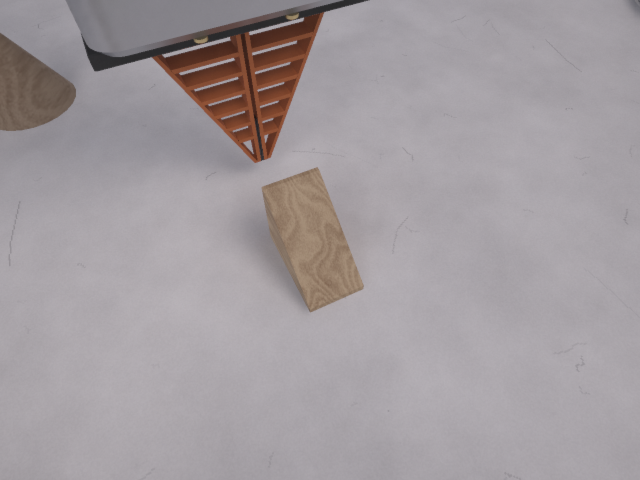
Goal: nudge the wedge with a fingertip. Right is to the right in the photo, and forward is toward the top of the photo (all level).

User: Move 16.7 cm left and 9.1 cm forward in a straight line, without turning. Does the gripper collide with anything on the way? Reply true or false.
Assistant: true
